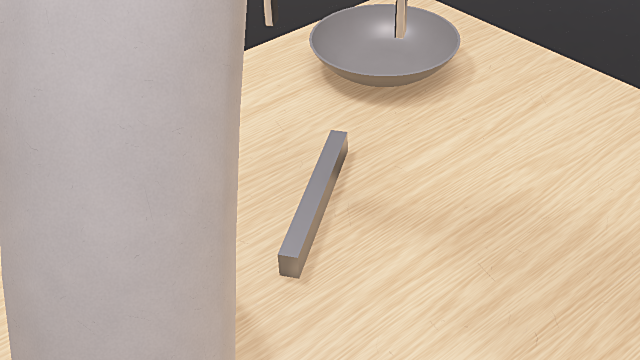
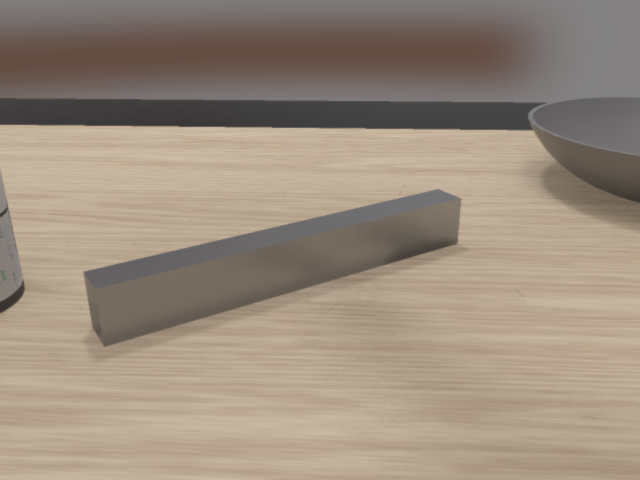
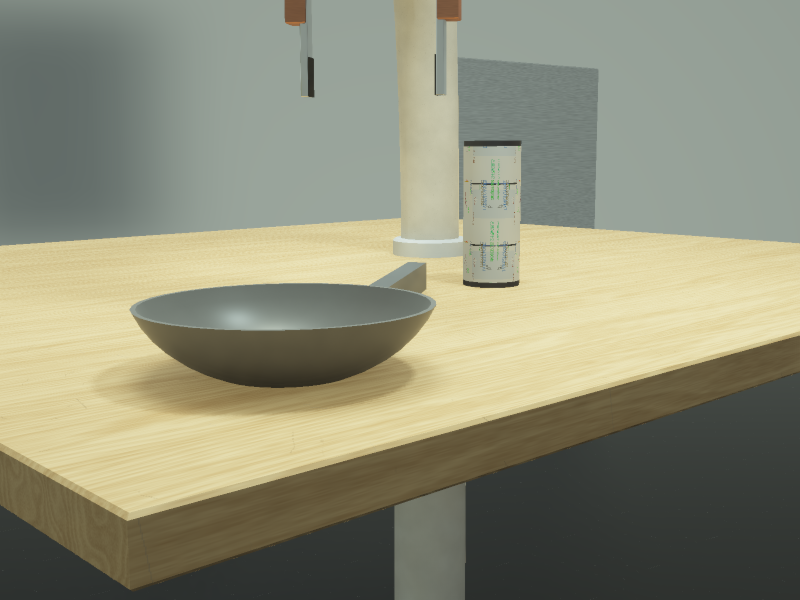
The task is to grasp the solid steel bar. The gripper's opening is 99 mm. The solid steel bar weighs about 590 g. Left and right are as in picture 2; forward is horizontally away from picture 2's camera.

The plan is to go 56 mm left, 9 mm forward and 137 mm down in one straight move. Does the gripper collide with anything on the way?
No
